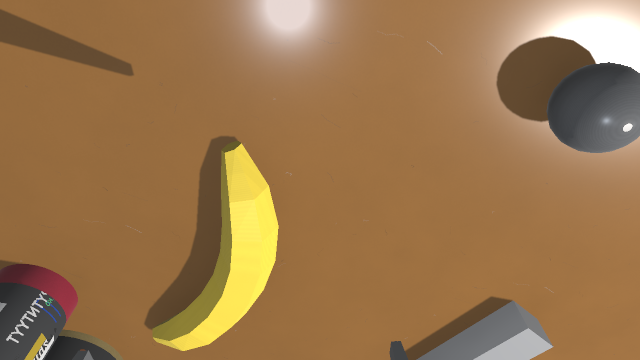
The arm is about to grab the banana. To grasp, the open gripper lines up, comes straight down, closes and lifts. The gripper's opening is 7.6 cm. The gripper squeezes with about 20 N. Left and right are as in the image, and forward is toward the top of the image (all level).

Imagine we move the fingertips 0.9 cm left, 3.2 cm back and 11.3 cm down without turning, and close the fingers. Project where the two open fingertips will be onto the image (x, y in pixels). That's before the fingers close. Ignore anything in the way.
(189, 200) and (332, 196)

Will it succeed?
Yes.

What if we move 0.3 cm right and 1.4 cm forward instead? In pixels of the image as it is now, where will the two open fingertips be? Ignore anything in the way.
(88, 319) and (410, 310)
